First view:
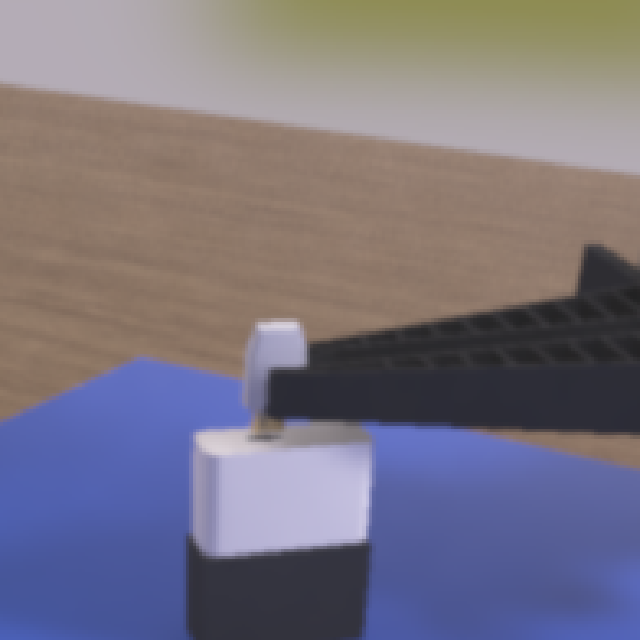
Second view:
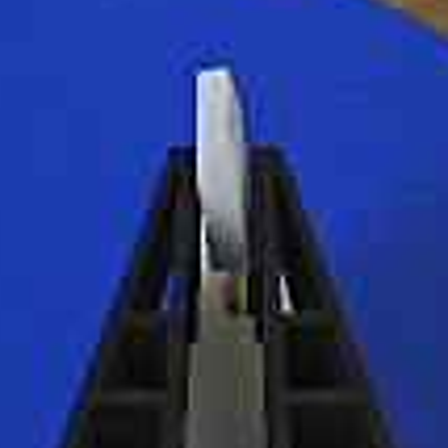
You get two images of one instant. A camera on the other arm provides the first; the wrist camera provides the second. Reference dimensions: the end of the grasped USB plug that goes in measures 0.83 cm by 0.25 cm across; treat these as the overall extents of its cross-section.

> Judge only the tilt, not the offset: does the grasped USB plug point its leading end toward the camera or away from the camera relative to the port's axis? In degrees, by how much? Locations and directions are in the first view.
away, 9°
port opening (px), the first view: (264, 437)
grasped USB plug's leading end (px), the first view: (267, 430)
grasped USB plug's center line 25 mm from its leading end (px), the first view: (277, 334)
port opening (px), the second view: (242, 290)
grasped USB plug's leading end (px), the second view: (237, 279)
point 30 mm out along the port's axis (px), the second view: (260, 85)
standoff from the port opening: 2.0 mm
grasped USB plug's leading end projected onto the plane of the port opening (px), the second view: (235, 292)
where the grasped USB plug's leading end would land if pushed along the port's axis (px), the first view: (267, 438)
